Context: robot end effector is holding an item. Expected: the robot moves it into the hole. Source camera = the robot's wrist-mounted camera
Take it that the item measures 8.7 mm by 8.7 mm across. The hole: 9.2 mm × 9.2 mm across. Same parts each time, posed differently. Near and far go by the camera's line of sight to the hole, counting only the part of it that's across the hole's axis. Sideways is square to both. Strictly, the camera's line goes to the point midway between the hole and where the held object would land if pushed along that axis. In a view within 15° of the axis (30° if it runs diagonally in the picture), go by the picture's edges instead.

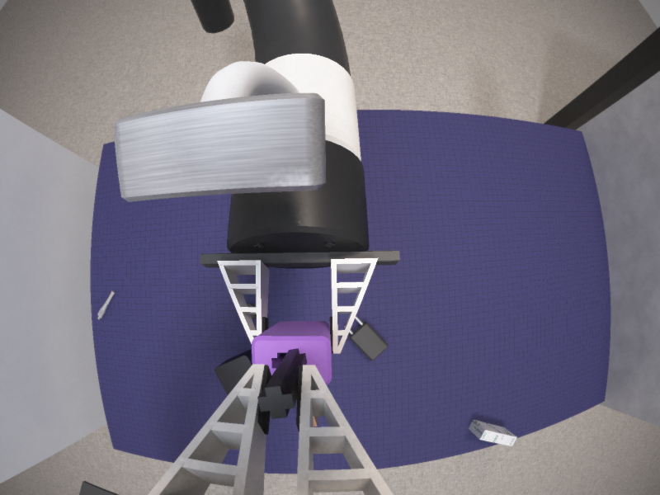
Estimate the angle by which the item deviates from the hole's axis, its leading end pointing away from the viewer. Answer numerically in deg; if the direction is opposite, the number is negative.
0
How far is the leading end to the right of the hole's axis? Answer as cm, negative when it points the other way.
0.38
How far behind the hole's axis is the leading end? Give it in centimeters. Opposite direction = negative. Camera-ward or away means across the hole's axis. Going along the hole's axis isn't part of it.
-0.42
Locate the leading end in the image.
(295, 359)
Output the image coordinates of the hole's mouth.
(282, 363)
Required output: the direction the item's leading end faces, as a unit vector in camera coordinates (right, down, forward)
[-0.01, 0.14, 0.99]

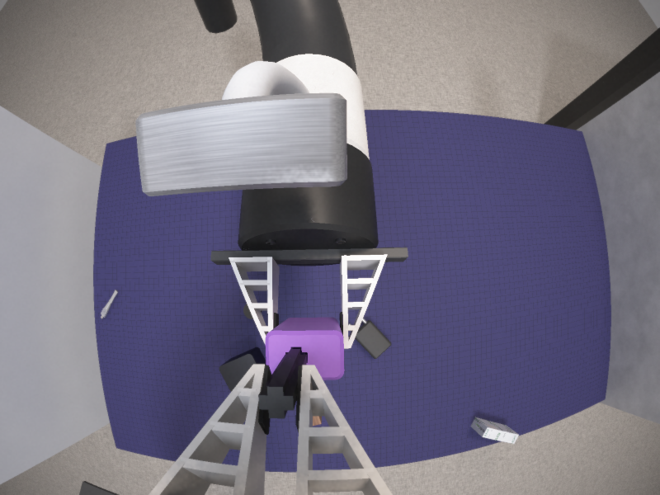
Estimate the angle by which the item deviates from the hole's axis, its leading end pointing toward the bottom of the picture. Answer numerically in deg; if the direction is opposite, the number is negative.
0
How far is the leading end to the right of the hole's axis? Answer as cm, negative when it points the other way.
0.00
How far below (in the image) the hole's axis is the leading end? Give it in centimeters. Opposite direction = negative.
0.00
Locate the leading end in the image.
(295, 359)
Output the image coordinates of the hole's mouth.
(296, 357)
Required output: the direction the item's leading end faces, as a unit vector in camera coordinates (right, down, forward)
[-0.01, 0.14, 0.99]

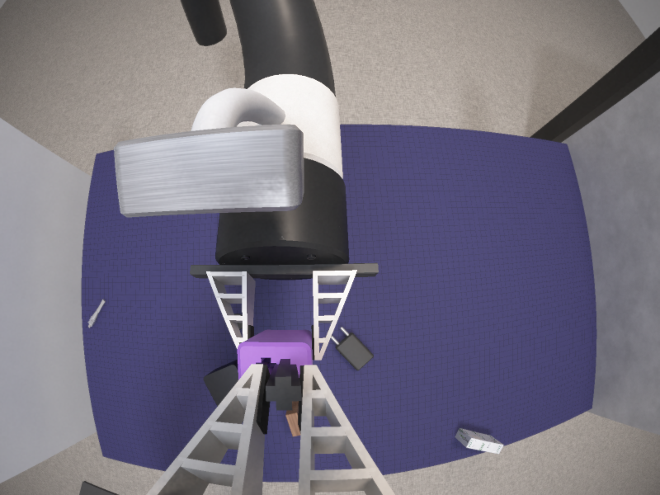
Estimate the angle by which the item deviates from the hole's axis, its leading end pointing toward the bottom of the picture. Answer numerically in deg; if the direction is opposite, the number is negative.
5
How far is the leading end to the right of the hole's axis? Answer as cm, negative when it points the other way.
0.95
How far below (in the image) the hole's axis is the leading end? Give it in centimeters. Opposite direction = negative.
-0.18
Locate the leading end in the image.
(285, 369)
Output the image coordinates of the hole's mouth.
(266, 367)
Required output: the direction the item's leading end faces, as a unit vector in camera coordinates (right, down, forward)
[-0.13, 0.27, 0.95]

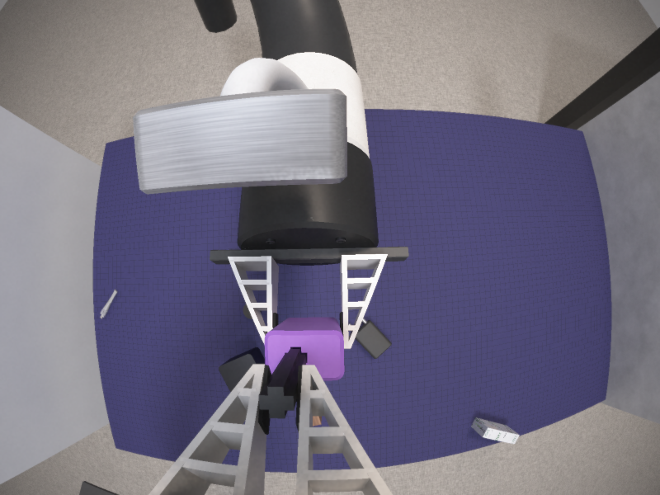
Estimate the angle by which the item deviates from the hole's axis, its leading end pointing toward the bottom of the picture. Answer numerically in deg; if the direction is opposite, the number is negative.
0
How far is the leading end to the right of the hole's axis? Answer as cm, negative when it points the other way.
-0.02
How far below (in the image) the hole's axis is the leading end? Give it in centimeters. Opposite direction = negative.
0.02
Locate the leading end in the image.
(295, 359)
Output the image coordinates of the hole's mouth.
(296, 357)
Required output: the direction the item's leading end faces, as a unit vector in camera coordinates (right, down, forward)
[-0.02, 0.14, 0.99]

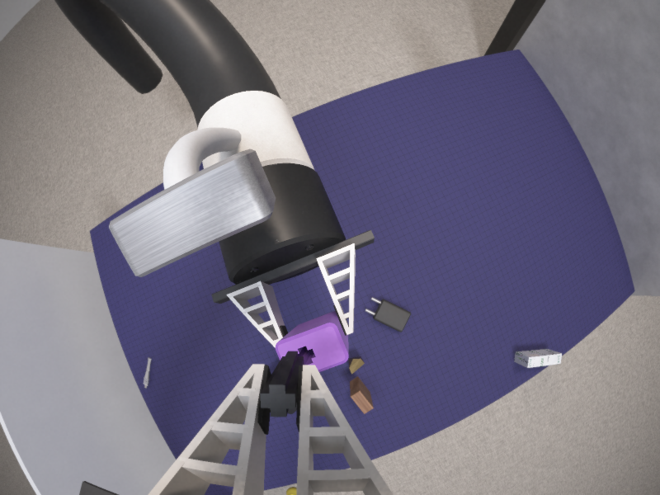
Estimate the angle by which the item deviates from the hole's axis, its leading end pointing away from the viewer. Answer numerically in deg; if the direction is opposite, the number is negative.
5
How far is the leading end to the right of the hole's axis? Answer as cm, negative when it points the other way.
-0.33
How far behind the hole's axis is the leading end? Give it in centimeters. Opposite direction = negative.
-0.25
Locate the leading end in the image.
(293, 361)
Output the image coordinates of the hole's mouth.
(305, 355)
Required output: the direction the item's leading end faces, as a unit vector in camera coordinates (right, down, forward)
[-0.04, 0.16, 0.99]

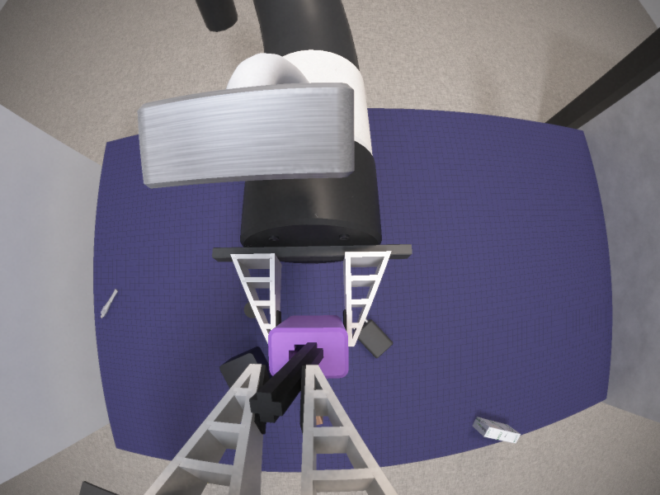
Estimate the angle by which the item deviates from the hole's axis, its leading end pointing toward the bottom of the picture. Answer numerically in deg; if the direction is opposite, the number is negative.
-5
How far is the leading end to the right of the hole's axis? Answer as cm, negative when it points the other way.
0.52
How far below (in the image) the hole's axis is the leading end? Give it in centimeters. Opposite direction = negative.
-0.15
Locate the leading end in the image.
(312, 352)
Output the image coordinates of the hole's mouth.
(300, 355)
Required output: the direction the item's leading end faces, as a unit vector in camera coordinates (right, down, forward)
[0.18, 0.04, 0.98]

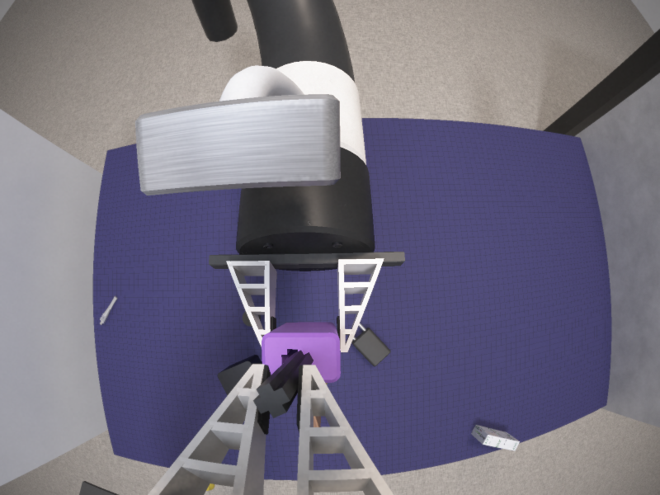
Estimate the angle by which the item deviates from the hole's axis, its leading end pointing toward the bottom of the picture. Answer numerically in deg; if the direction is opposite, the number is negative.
0
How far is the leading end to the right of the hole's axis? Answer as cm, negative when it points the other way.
0.42
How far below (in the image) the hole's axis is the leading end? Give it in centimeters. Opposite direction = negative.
-0.02
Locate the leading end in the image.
(302, 361)
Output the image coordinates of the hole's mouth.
(292, 359)
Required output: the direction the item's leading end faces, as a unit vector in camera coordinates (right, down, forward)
[0.06, 0.16, 0.99]

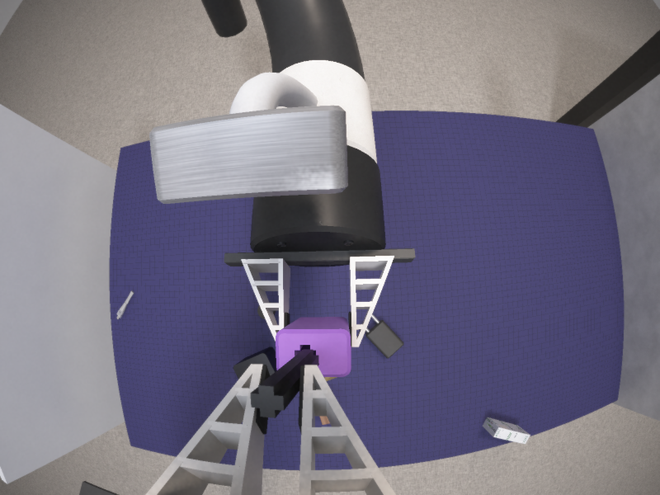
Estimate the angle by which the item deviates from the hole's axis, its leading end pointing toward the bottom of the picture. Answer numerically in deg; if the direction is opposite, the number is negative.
0
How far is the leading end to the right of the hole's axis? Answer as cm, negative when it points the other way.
0.24
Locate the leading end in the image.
(308, 359)
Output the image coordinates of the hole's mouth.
(305, 355)
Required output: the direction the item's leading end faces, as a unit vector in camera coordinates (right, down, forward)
[0.14, 0.14, 0.98]
